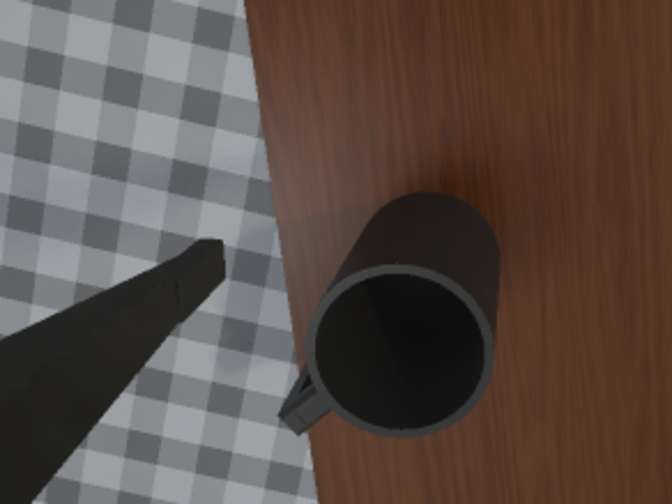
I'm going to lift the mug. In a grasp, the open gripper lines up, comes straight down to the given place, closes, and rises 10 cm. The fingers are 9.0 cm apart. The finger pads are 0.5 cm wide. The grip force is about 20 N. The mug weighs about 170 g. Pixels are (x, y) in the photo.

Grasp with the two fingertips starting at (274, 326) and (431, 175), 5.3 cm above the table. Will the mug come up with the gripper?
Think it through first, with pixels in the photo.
Way in: clear.
The fingers overlap it by 2.9 cm from their tips.
They only catch its edge, so the first finger pushes it aside.
Answer: No
